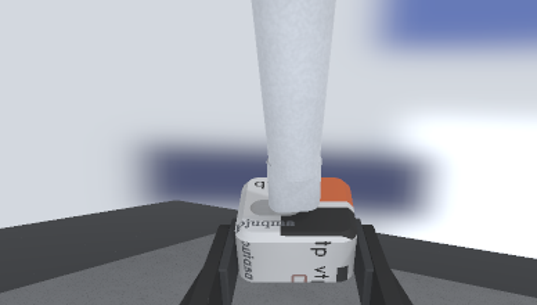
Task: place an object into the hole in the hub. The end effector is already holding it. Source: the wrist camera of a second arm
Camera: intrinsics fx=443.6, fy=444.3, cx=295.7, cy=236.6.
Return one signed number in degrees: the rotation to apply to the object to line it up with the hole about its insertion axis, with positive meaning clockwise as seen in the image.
8
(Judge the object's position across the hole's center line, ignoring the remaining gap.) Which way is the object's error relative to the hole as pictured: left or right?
Right
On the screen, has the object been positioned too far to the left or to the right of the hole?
It has been positioned too far to the right.
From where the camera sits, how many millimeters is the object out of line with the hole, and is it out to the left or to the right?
5.0 mm, to the right
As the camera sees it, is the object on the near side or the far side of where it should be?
the near side
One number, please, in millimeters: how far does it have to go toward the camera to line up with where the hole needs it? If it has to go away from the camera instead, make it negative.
-4.2 mm
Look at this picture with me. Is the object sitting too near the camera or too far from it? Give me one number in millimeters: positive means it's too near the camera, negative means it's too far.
+4.2 mm
